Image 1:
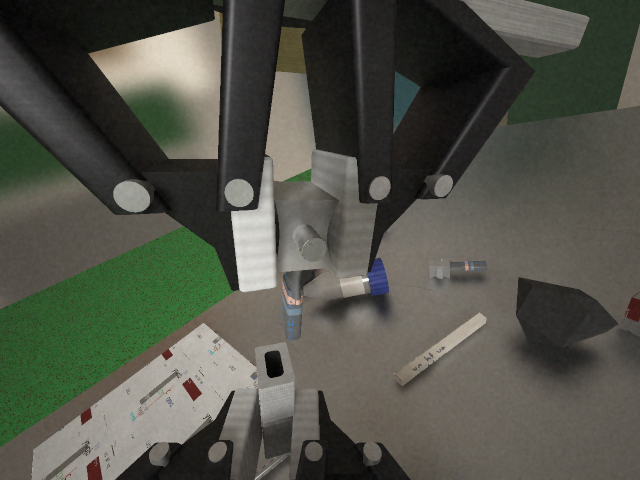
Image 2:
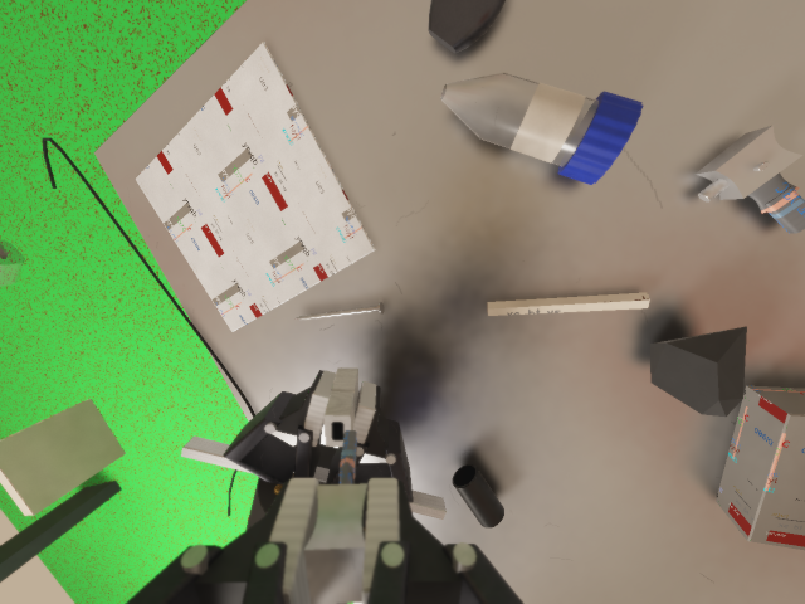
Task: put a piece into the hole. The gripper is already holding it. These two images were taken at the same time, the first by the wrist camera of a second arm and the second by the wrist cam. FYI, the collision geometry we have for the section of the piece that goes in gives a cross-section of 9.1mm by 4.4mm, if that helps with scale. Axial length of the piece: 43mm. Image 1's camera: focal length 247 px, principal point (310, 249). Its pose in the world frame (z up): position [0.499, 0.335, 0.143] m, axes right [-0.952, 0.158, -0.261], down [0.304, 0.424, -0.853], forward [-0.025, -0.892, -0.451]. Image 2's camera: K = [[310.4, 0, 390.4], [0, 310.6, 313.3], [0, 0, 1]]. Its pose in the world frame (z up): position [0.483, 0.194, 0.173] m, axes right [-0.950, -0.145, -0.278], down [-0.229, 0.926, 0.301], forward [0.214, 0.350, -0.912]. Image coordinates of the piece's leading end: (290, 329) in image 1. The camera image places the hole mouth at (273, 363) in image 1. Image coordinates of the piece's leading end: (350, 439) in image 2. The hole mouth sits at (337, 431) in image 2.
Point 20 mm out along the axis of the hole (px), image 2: (328, 474)
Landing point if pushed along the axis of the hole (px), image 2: (353, 423)
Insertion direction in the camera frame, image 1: [-0.03, 0.90, 0.42]
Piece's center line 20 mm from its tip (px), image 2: (346, 489)
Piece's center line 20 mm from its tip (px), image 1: (293, 273)
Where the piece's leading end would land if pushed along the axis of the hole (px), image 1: (291, 349)
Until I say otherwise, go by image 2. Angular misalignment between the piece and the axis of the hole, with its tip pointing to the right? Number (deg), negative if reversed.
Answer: -2
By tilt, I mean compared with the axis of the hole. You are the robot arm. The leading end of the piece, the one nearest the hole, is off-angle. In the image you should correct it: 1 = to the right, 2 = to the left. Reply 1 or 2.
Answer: 1
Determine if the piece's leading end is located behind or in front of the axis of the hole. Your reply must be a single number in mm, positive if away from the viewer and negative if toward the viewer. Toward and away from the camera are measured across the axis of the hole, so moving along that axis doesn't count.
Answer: -4.8
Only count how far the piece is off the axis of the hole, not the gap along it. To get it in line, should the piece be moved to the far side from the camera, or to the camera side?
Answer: To the far side from the camera, 4.8 mm.
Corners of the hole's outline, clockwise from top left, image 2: (330, 421), (343, 421), (344, 441), (331, 441)
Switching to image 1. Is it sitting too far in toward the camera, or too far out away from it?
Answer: Too far out away from it
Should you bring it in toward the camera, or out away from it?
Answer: In toward the camera
